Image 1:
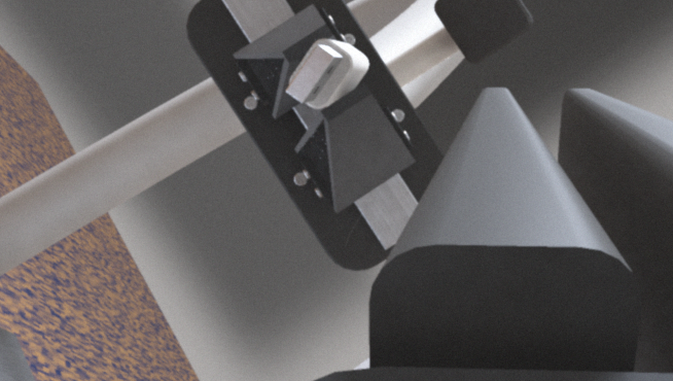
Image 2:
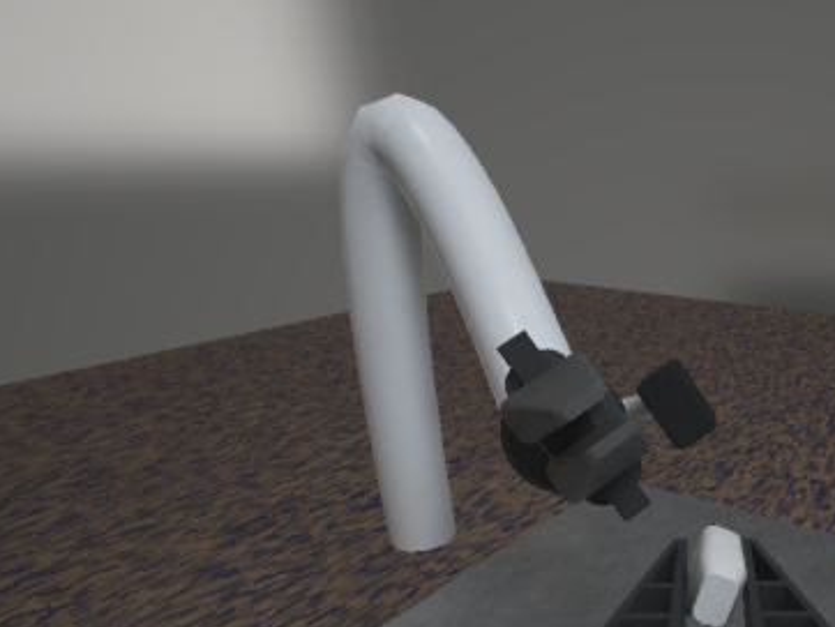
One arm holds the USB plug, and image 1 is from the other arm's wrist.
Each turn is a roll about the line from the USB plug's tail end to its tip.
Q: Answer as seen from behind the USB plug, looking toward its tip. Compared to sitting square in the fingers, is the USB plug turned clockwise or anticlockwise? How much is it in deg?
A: 21° clockwise

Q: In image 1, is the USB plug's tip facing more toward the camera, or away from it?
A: Toward

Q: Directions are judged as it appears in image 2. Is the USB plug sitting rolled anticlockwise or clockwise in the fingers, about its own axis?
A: Clockwise

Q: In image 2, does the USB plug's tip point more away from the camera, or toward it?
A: Away

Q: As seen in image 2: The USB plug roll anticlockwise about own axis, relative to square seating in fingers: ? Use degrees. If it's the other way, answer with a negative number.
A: -21
